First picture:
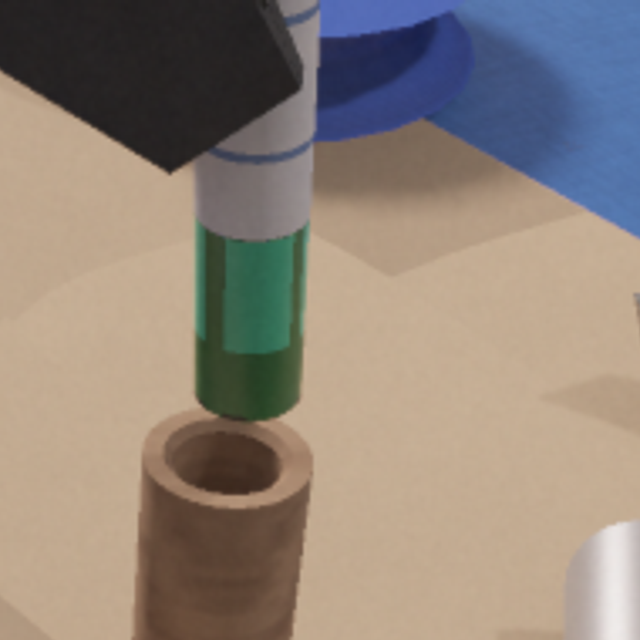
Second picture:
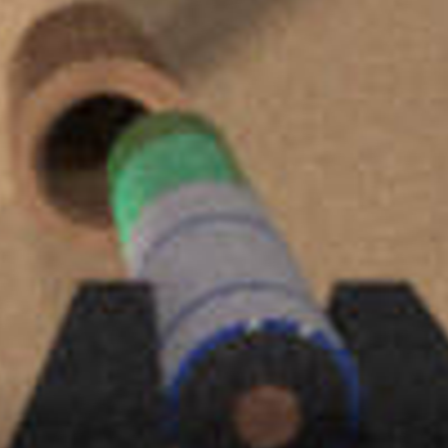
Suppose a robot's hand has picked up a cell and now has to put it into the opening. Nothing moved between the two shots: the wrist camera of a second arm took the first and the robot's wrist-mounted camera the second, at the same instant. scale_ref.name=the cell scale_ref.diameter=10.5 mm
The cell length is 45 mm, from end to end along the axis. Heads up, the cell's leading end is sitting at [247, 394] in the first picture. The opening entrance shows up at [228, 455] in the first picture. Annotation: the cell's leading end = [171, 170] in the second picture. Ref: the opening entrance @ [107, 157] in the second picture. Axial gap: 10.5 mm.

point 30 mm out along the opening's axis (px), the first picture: [252, 185]
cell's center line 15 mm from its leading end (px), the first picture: [251, 255]
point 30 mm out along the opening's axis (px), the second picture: [137, 256]
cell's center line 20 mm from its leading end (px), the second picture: [204, 255]
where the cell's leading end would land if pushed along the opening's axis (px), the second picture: [158, 142]
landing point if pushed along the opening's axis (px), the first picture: [239, 483]
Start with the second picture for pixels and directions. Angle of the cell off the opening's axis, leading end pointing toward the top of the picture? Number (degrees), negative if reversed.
+3
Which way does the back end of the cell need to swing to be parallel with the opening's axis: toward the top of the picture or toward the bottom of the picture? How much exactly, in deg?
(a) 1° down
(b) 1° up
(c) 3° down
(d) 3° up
d
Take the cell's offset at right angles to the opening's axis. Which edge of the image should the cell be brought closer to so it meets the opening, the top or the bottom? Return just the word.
bottom
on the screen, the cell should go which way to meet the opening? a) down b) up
a
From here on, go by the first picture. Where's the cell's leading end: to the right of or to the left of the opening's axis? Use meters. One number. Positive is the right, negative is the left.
+0.0014
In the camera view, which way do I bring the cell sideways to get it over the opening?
To the left
